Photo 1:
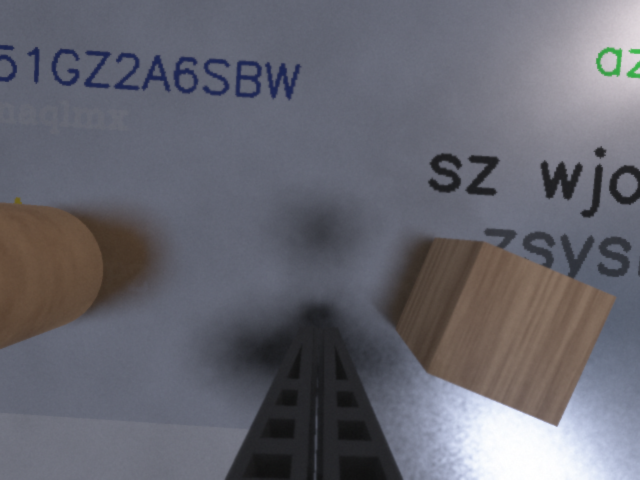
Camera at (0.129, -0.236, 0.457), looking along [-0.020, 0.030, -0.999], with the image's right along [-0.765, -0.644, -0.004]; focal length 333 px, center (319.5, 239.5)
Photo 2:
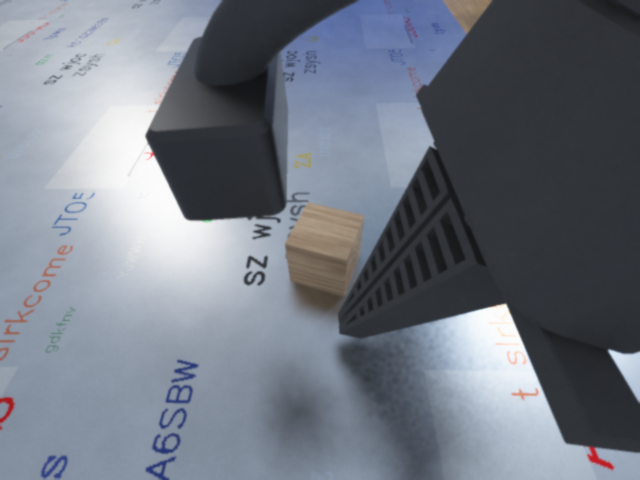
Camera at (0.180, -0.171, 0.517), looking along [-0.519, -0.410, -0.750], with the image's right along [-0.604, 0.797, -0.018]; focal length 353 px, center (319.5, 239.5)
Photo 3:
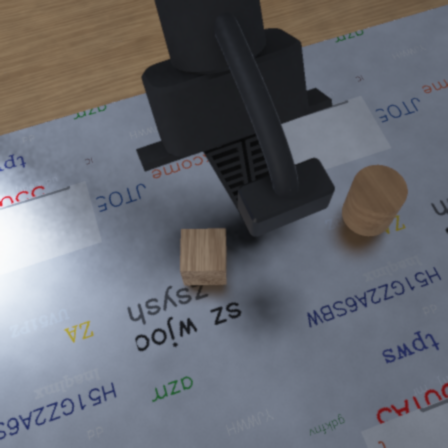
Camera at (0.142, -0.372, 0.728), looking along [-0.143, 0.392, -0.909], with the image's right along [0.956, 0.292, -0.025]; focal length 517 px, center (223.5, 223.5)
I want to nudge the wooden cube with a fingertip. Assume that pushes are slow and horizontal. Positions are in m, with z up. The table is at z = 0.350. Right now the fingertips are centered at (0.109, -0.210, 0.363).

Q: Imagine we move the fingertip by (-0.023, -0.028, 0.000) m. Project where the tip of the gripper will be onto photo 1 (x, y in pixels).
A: (444, 320)

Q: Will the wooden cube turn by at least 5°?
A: Yes.

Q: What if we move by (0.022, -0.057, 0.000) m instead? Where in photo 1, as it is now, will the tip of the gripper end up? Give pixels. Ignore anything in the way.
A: (390, 139)

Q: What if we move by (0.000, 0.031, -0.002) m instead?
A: (251, 417)

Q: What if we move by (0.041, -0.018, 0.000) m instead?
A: (248, 201)
